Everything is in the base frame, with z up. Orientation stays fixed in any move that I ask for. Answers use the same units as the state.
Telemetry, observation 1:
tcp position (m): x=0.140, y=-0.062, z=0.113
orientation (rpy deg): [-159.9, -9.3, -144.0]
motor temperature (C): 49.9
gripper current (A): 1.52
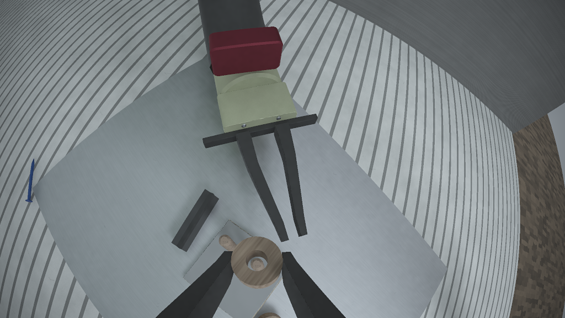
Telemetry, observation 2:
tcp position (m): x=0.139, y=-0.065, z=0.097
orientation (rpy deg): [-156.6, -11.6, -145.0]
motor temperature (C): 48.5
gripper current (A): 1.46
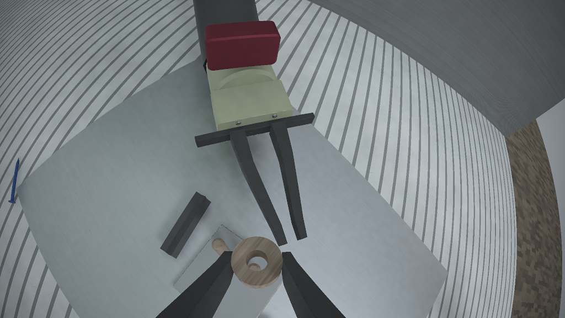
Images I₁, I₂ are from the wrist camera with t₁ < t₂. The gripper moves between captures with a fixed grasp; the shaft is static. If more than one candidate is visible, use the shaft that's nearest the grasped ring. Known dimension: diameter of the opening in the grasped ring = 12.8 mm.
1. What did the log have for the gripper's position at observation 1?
x=0.140, y=-0.062, z=0.113
